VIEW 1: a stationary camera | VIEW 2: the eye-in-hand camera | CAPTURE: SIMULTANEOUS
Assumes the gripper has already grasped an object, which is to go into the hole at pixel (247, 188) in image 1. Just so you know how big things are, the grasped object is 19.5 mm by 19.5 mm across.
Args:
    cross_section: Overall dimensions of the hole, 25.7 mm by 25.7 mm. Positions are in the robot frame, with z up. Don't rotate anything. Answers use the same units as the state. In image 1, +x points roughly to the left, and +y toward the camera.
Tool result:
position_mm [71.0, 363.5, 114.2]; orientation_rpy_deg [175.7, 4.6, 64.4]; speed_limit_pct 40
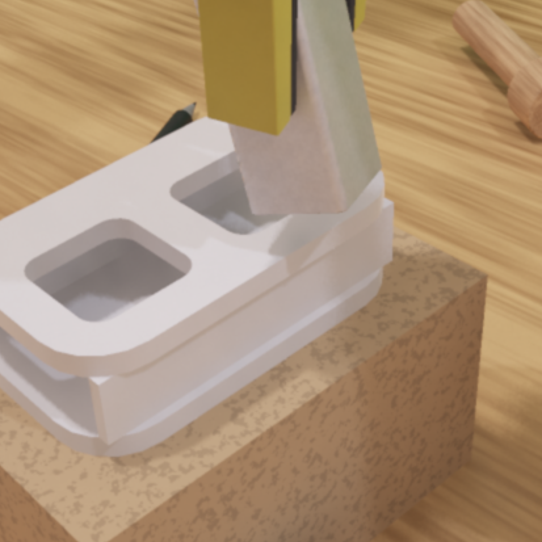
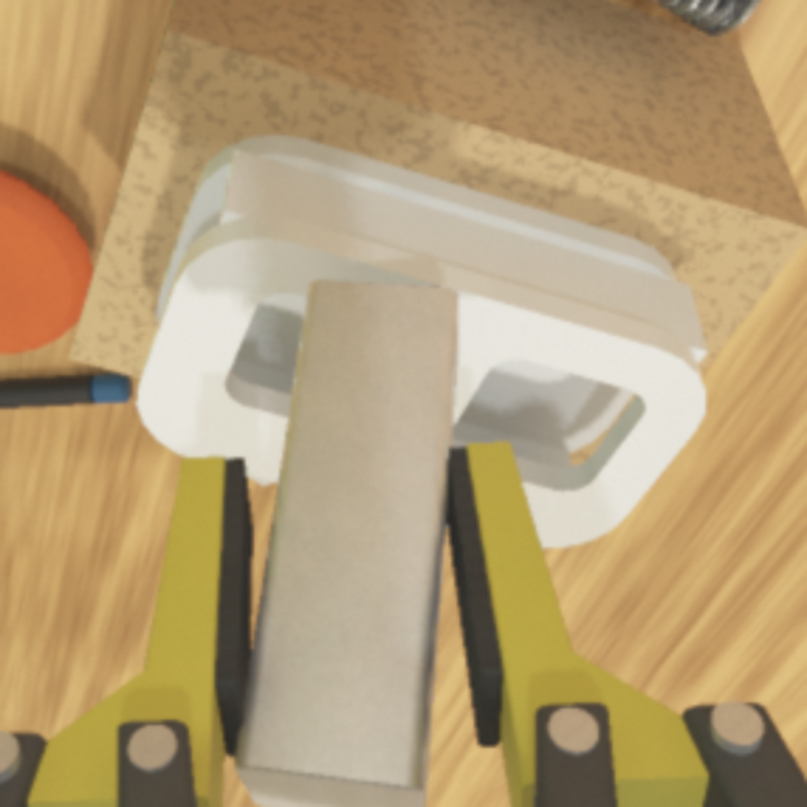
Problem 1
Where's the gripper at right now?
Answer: [71.0, 363.5, 114.2]

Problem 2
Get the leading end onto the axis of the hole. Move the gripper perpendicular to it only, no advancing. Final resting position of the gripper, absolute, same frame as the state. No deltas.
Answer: [84.3, 345.8, 114.2]
